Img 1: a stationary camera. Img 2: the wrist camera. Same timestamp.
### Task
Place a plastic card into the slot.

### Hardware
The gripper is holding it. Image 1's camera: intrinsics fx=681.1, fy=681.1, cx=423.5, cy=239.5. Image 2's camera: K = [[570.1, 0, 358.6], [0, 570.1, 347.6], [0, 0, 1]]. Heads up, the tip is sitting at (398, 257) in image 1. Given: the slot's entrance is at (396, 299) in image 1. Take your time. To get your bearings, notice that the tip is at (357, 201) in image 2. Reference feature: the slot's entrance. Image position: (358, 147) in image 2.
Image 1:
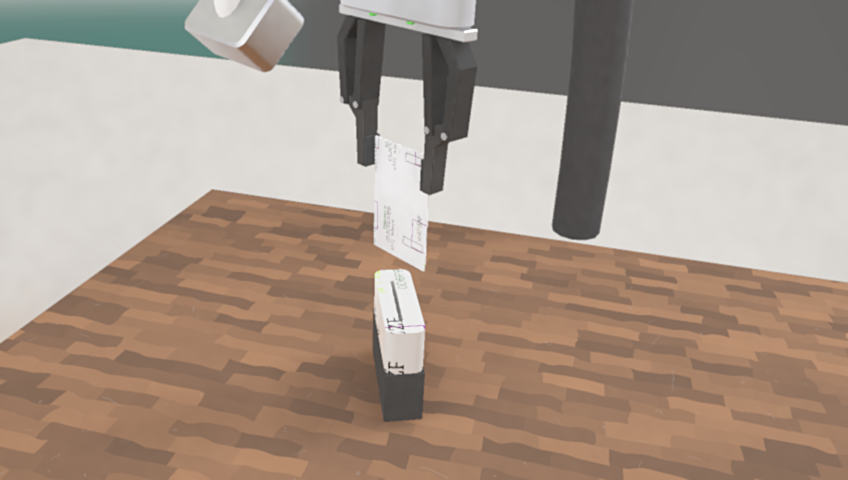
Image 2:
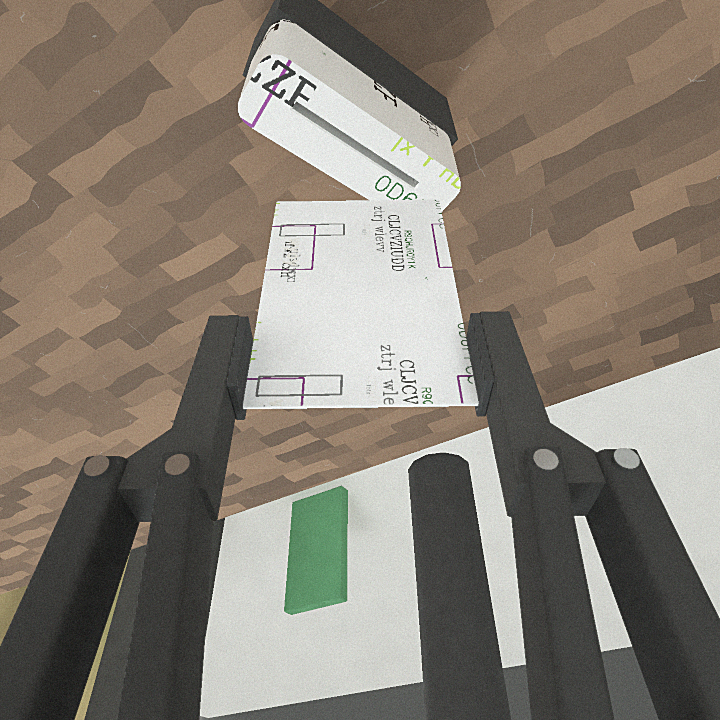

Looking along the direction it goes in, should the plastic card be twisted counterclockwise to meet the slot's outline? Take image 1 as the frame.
No.

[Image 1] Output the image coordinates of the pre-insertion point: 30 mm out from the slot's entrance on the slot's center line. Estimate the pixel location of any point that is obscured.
(397, 264)

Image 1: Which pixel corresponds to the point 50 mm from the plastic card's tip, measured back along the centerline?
(400, 194)

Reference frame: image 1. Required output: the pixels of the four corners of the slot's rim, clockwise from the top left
(389, 280), (393, 280), (403, 319), (398, 319)

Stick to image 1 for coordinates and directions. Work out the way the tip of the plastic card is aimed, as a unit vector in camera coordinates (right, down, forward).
[-0.05, 0.89, 0.46]

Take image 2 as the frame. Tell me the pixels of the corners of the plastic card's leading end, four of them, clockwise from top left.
(280, 201), (434, 199), (434, 201), (281, 203)

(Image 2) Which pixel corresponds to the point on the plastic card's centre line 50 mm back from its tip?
(359, 301)

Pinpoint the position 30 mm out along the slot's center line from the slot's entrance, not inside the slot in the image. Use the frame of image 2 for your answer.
(359, 190)

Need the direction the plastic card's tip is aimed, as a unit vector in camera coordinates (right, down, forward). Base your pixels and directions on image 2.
[-0.01, -0.72, 0.69]

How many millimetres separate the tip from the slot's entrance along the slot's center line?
36 mm

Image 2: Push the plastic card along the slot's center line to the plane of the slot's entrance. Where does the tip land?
(357, 149)

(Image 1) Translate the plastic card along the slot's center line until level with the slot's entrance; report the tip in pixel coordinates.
(397, 299)
